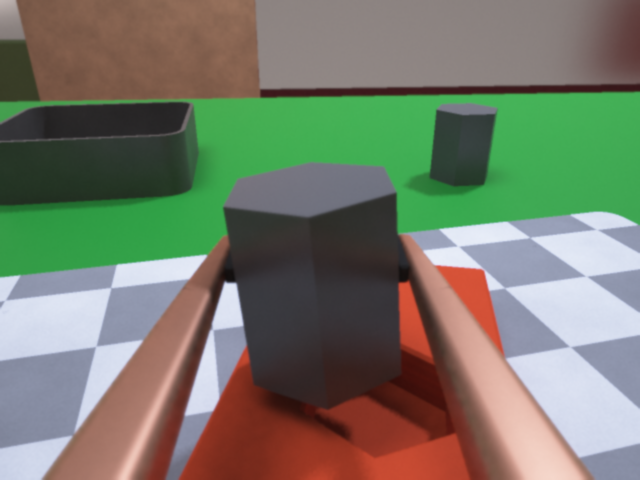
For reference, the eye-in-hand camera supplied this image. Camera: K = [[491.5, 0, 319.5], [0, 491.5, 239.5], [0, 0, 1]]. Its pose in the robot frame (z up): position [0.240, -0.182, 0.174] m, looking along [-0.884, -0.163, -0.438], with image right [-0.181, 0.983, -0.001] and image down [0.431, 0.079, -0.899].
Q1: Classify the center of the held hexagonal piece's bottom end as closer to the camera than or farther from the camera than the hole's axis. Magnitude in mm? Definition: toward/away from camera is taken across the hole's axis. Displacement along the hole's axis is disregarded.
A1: Farther, 2.5 mm

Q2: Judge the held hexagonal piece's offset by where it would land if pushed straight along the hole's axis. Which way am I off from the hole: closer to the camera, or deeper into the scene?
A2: Deeper into the scene.

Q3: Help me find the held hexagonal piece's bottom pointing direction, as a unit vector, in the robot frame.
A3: [0.03, 0.09, -1.00]

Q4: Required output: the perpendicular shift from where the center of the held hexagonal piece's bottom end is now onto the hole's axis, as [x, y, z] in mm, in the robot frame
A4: [1.2, 14.2, 0.0]
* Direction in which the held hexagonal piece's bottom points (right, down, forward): [0.09, 0.92, 0.39]

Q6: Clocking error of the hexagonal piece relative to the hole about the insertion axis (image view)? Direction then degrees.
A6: CCW 10.9 deg

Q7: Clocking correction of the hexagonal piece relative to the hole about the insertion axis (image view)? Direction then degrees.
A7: CW 10.9 deg

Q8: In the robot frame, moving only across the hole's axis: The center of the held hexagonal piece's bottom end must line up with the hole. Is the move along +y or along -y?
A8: +y

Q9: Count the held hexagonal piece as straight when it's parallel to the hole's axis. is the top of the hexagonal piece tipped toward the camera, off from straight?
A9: no

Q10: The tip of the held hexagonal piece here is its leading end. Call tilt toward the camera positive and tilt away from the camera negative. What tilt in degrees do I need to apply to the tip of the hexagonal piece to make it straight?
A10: -2.4°
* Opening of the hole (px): (381, 388)
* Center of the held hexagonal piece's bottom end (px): (326, 353)
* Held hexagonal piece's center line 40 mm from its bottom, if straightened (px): (327, 204)

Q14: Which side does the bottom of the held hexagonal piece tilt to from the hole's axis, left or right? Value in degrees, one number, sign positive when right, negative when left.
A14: 5.1

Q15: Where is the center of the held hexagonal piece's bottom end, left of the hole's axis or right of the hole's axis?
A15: Left
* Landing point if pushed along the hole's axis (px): (326, 378)
